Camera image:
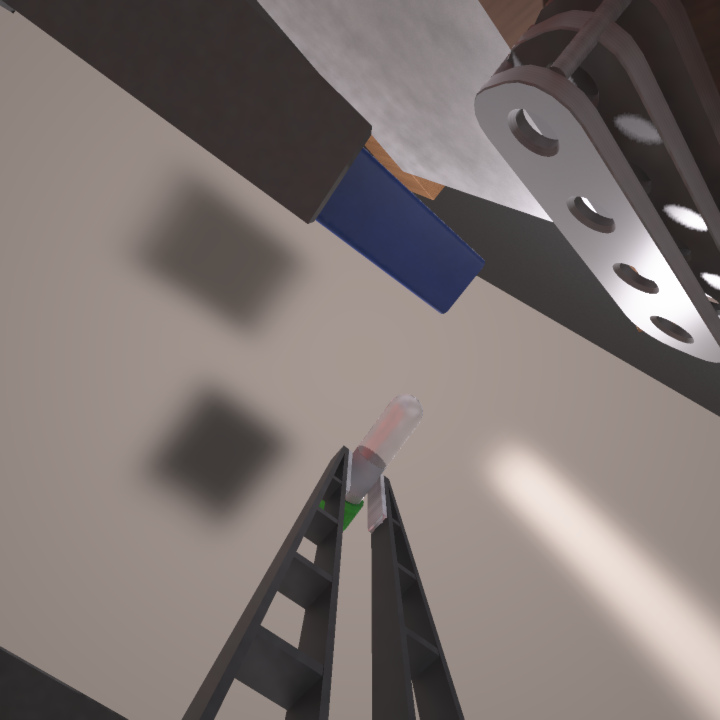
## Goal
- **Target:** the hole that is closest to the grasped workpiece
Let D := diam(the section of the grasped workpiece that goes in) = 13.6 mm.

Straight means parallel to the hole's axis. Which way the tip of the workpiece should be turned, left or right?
It should be turned to the right.
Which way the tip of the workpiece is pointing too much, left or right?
It points too much to the left.
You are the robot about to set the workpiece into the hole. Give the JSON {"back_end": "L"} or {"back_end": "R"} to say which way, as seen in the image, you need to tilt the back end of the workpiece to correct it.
{"back_end": "L"}
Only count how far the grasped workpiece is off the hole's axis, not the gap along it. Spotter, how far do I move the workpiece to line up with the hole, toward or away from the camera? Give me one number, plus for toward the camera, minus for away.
+9 mm
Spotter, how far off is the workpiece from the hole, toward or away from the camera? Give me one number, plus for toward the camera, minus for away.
-9 mm
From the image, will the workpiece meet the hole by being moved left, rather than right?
No
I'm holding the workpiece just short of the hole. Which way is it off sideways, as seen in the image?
Left.
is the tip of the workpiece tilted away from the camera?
yes
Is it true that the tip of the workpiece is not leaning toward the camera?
Yes
